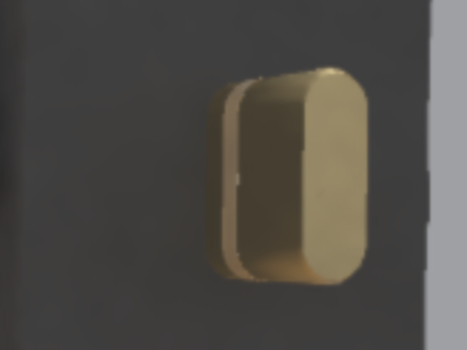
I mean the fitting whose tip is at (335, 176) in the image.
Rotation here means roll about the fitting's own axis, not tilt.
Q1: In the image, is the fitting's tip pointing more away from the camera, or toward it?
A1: Toward

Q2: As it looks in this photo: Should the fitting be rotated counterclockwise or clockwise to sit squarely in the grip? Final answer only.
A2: Clockwise
